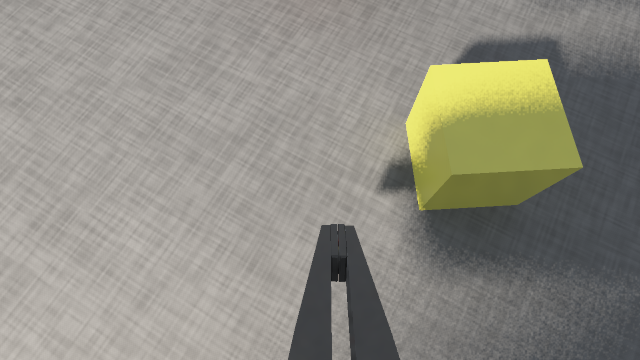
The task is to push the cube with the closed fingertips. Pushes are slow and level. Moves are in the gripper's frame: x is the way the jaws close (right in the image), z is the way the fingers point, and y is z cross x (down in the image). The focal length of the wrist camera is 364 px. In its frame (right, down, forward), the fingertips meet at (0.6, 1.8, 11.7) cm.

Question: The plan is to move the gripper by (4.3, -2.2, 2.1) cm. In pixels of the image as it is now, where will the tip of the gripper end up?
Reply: (460, 151)

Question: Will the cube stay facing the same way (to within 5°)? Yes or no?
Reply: No
